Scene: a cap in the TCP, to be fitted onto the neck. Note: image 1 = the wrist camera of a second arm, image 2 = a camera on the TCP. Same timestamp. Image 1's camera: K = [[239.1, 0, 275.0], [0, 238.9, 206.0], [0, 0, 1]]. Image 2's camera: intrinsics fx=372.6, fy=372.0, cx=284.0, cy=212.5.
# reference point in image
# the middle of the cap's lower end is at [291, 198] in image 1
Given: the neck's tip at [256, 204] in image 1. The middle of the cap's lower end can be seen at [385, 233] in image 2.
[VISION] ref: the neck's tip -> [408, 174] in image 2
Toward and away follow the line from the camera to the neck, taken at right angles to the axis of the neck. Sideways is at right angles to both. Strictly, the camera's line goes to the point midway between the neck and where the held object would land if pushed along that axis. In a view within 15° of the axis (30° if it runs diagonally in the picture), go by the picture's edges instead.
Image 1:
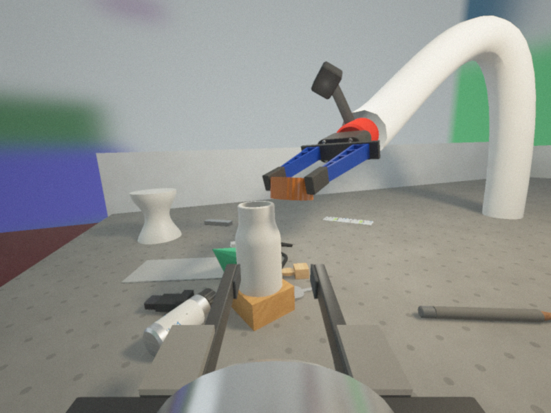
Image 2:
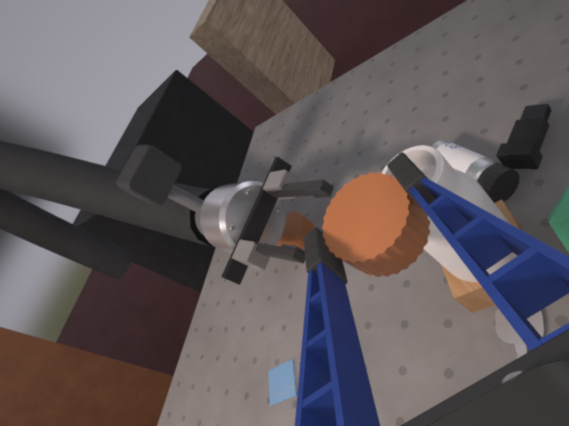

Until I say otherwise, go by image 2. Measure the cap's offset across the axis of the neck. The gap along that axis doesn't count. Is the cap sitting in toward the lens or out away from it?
in

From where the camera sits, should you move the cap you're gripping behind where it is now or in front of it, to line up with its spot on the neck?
Behind

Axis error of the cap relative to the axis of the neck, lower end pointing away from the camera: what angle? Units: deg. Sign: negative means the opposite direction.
7
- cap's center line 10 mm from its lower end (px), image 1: [292, 188]
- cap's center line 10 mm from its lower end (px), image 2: [374, 224]
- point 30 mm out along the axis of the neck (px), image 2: [373, 137]
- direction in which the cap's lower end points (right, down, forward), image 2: [0.65, 0.41, 0.64]
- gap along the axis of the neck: 3.7 mm
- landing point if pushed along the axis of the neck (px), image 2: [389, 236]
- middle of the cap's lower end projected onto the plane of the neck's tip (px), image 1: [291, 202]
